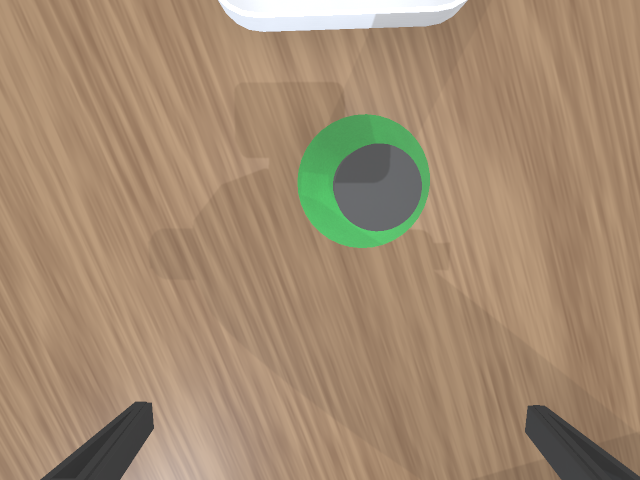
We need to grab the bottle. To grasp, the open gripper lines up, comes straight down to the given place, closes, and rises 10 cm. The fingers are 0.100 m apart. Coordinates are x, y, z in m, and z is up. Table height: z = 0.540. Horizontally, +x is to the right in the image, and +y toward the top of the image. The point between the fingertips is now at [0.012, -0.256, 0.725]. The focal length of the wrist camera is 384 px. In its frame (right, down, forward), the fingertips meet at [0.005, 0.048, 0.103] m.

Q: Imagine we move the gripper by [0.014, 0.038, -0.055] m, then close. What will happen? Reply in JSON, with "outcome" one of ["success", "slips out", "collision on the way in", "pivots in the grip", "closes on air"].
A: {"outcome": "closes on air"}
